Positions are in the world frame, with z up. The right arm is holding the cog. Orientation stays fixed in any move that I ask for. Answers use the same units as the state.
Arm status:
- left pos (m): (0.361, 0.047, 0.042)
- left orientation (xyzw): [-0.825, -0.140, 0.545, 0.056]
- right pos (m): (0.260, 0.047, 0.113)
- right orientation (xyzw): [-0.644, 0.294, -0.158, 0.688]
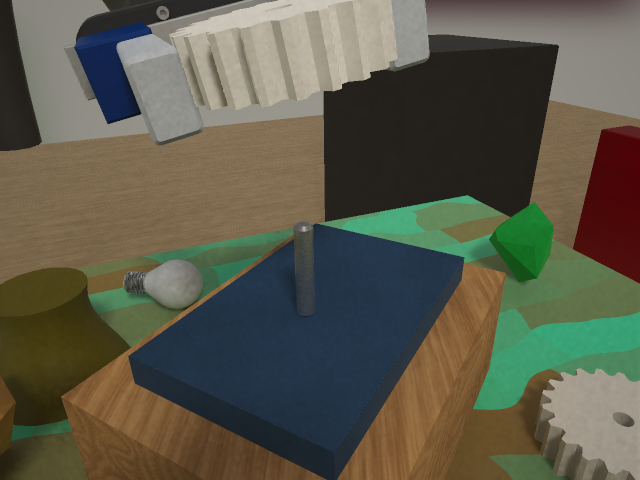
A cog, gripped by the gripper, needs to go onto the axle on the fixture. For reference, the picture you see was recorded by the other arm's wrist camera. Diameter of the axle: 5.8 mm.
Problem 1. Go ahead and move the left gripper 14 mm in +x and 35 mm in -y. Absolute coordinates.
(0.375, 0.012, 0.042)
